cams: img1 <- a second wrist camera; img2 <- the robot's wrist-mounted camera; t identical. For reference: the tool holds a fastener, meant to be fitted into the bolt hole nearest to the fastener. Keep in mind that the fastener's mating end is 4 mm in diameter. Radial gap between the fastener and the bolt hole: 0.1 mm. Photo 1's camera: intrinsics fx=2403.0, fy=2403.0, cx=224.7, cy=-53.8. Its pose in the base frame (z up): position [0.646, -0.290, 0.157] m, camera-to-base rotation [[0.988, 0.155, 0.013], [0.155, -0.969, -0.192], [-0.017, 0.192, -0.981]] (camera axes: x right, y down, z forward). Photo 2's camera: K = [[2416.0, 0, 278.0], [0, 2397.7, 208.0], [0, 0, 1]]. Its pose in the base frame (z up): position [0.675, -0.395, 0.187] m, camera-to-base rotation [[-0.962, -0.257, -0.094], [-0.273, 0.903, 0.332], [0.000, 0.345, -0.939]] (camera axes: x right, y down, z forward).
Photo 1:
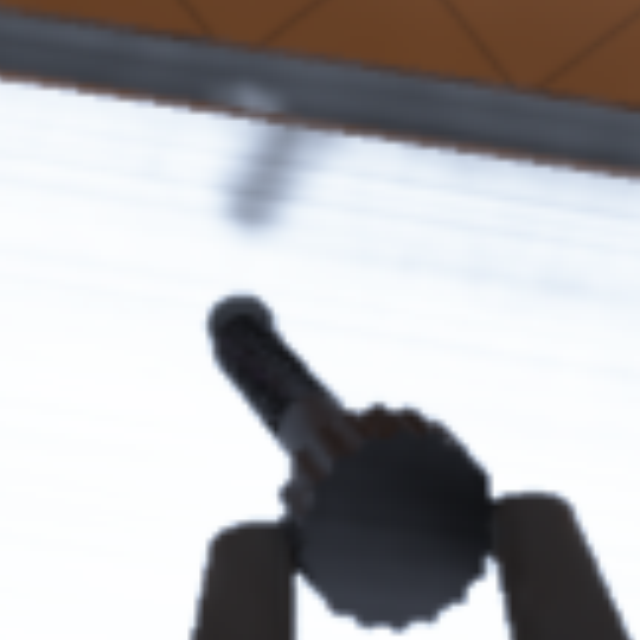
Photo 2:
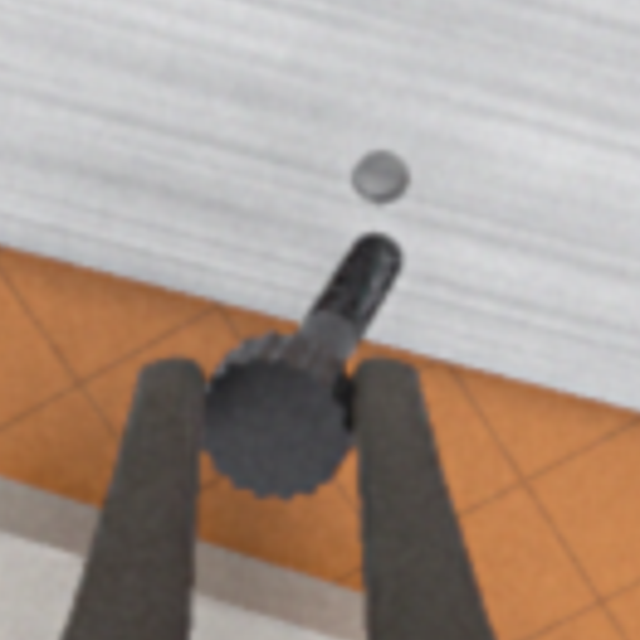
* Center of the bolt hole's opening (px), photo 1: (240, 326)
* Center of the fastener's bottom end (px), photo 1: (244, 345)
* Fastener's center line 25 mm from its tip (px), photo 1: (379, 507)
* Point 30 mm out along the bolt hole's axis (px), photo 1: (233, 543)
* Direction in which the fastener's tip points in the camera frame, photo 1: [-0.24, -0.14, 0.96]
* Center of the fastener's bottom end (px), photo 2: (377, 256)
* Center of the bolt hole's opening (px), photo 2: (380, 178)
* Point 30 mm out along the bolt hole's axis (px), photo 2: (400, 338)
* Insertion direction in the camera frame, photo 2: [0.00, -0.34, 0.94]
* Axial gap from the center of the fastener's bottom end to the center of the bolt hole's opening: 9.9 mm
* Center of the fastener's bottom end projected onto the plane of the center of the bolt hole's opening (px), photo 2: (372, 208)
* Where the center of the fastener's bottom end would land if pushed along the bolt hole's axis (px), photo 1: (245, 287)

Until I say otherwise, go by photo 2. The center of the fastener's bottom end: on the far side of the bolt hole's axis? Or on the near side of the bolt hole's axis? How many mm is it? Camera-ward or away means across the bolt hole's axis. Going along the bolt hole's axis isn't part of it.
Far side, 2.3 mm

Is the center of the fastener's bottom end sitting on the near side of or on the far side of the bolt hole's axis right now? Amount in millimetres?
Far side, 2.3 mm
